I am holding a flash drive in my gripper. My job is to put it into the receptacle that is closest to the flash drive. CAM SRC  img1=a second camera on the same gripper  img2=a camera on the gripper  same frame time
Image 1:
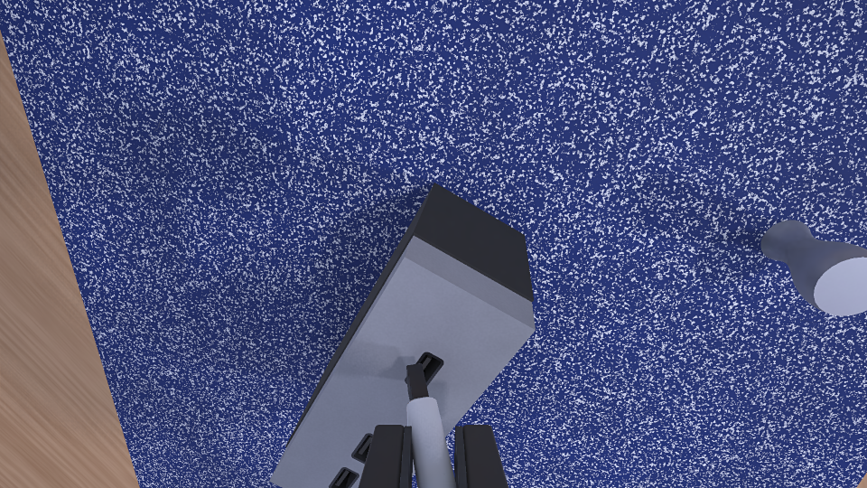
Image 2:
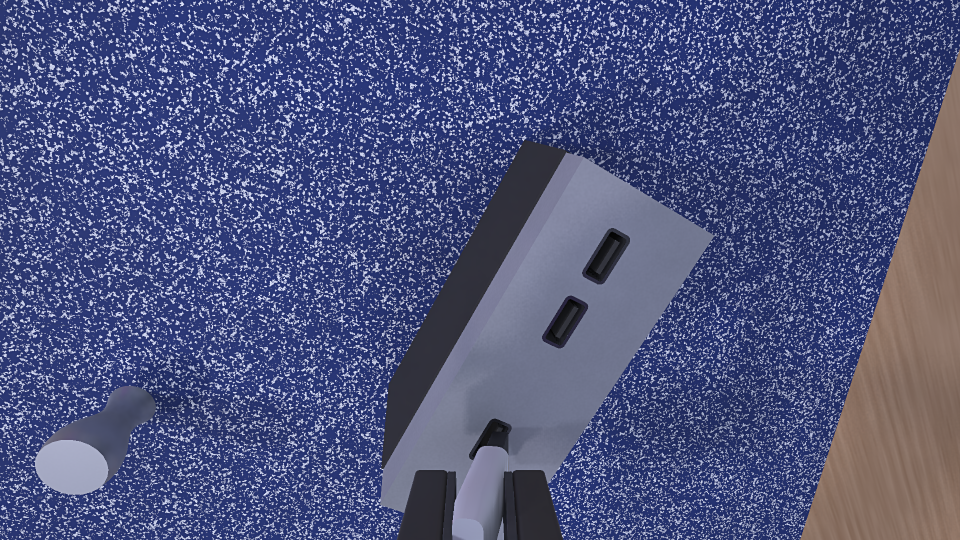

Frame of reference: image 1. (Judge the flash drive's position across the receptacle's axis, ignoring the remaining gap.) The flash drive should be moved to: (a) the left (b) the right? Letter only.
b
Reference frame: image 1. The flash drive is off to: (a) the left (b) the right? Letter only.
a
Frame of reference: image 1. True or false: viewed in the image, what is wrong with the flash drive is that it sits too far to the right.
False
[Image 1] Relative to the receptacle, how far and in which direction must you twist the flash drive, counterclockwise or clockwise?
Twist it 29° clockwise.
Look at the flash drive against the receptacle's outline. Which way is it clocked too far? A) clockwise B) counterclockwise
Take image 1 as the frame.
B
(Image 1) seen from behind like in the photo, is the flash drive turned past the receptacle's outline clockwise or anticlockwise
anticlockwise
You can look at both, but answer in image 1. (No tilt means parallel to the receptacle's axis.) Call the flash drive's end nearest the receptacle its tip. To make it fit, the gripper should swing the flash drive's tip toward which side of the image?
Right
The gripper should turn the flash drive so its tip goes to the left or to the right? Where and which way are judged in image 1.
So the tip goes to the right.
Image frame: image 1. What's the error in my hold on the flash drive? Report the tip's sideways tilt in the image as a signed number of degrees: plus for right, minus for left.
-21°
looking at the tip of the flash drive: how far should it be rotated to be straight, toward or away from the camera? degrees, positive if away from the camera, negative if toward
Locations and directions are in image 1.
+9°
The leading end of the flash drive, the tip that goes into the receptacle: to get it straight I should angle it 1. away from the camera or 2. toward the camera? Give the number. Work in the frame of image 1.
1
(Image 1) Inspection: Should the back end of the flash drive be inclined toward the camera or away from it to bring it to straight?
The back end should be inclined 9° toward the camera.
